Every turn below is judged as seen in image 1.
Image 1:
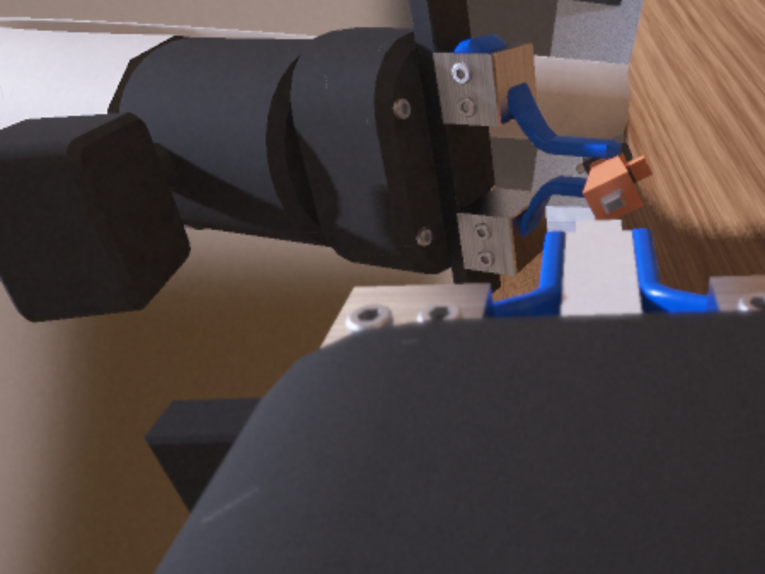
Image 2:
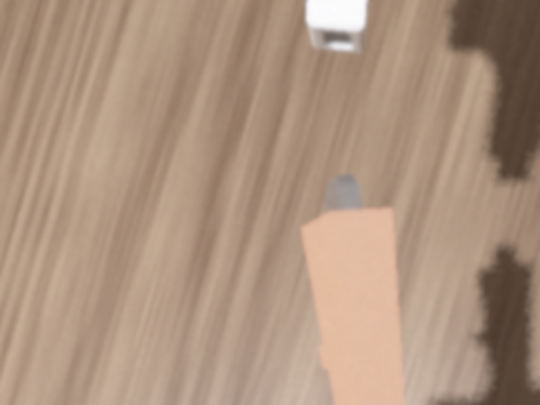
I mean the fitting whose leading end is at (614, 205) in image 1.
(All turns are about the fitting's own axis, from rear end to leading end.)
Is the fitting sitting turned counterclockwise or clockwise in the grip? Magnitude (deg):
24° counterclockwise
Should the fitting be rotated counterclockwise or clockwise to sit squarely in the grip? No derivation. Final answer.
clockwise
